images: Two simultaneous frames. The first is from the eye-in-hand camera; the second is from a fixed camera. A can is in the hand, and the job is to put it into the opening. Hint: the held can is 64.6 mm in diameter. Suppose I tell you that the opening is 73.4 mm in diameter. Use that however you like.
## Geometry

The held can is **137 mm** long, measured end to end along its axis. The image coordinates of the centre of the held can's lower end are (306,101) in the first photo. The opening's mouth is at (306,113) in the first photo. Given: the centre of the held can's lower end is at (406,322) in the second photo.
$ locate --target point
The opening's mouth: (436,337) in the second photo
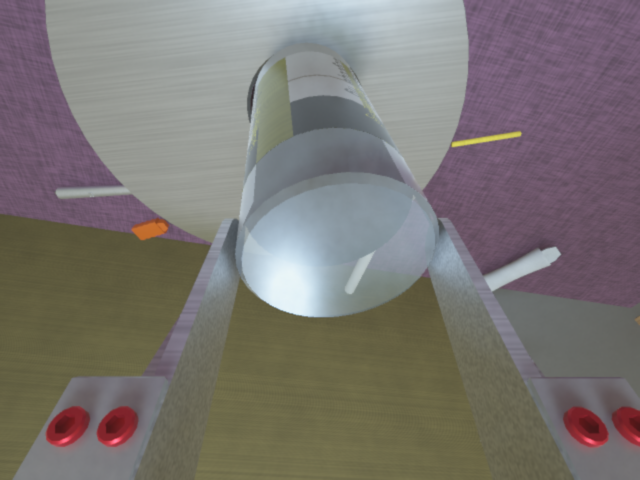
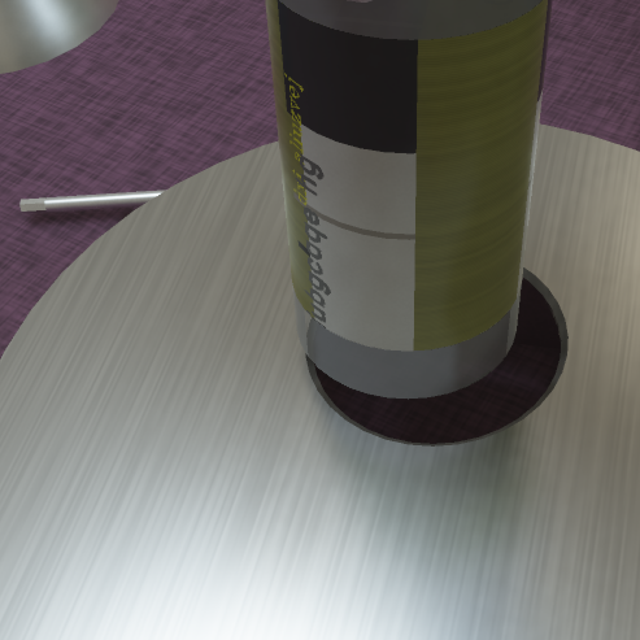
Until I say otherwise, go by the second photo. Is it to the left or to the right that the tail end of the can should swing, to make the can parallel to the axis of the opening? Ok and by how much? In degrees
left, 3.9 degrees
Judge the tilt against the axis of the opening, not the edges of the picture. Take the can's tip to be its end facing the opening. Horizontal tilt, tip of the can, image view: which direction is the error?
Left
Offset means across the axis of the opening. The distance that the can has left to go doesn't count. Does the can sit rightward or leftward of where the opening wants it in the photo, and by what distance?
Leftward, 8.3 mm
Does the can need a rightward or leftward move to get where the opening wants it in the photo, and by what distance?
Rightward, 8.3 mm
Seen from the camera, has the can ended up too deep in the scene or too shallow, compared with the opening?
Too deep
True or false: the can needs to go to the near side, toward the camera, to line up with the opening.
True
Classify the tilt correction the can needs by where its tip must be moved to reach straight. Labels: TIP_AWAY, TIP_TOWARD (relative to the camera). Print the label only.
TIP_AWAY
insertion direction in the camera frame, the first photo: [0.00, -0.67, 0.74]
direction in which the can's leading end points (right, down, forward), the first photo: [-0.11, -0.69, 0.71]
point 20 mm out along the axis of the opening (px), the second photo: (433,291)
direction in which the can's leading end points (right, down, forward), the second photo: [-0.02, 0.68, 0.74]
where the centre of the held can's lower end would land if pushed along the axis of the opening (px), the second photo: (407,329)
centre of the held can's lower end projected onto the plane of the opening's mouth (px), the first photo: (307,99)
